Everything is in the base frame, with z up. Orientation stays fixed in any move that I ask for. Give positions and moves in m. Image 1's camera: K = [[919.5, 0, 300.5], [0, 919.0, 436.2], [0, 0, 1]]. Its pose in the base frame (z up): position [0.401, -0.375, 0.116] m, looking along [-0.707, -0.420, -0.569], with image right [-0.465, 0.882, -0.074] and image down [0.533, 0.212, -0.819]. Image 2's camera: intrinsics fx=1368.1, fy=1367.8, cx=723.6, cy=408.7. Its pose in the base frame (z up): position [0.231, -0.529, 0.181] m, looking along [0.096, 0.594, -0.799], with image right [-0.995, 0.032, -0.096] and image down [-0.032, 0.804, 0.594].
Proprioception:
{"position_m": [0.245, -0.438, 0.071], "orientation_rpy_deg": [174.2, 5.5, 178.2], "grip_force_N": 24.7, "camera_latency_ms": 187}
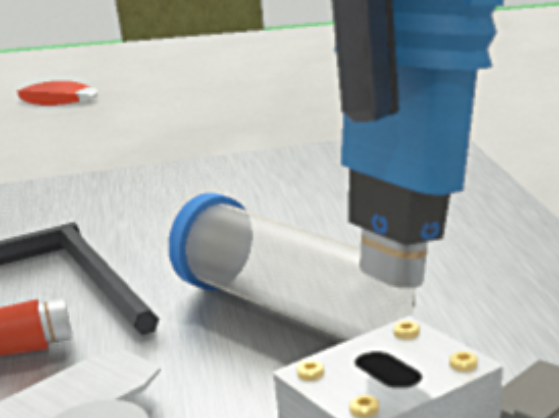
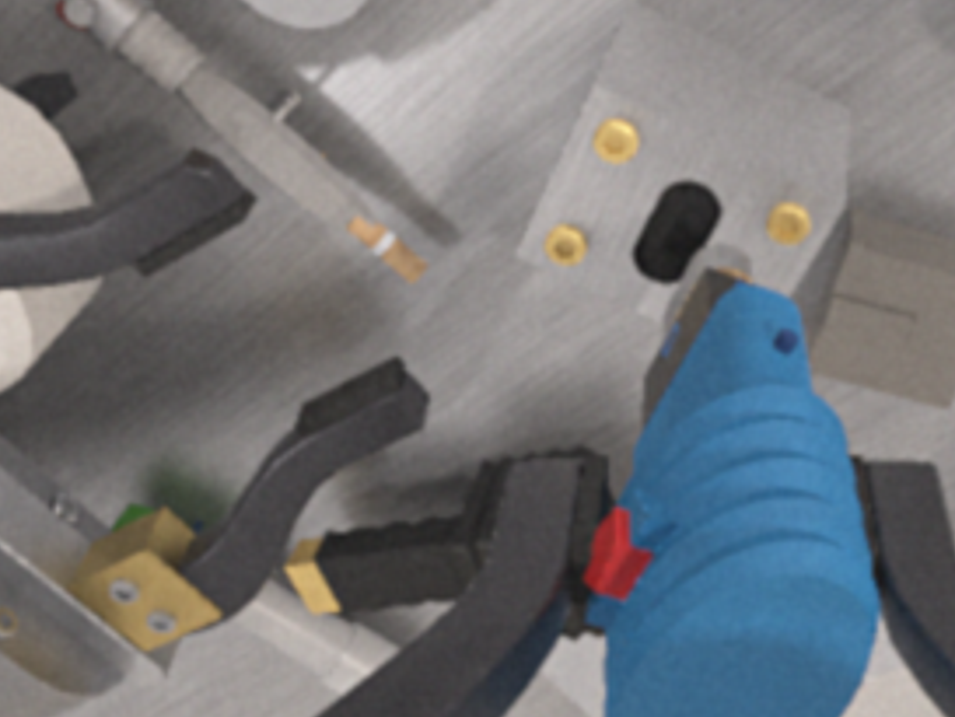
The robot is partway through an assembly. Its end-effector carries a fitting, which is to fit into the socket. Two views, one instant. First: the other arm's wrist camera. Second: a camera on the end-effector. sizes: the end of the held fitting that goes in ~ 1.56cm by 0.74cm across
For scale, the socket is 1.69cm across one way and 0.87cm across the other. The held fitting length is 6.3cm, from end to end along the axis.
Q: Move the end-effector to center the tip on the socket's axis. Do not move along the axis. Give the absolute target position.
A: [0.251, -0.436, 0.071]
